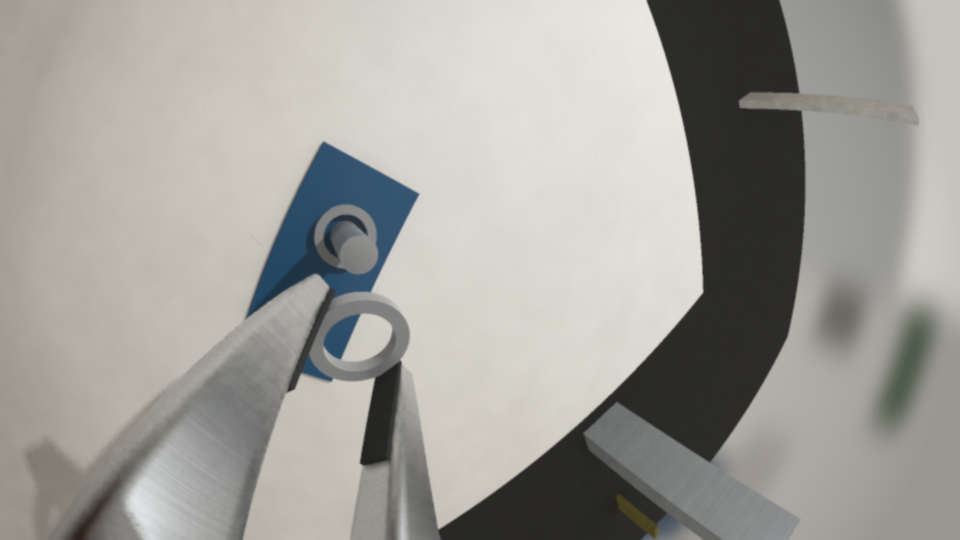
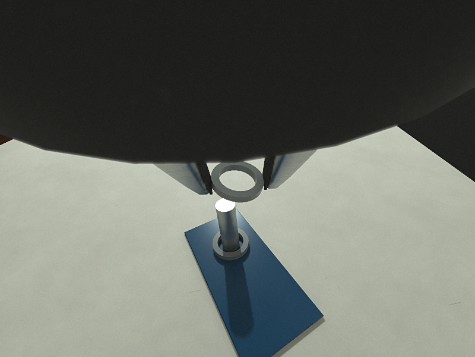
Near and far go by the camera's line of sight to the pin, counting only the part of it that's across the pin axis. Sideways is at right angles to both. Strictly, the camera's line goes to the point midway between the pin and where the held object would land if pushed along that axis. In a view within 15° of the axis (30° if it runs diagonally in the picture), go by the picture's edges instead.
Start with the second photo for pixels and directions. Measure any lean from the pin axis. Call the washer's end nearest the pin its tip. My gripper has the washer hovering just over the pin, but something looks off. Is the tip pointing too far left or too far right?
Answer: Too far left.
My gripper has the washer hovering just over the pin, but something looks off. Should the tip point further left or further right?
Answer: Further right.
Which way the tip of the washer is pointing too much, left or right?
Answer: It points too much to the left.
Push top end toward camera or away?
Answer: away
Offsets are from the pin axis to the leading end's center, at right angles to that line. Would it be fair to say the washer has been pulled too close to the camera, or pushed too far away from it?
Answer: pulled
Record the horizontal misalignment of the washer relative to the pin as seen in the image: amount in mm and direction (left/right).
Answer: 8.8 mm right
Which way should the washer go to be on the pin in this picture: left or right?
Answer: left
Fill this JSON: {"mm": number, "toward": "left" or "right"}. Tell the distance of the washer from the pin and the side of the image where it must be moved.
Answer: {"mm": 8.8, "toward": "left"}
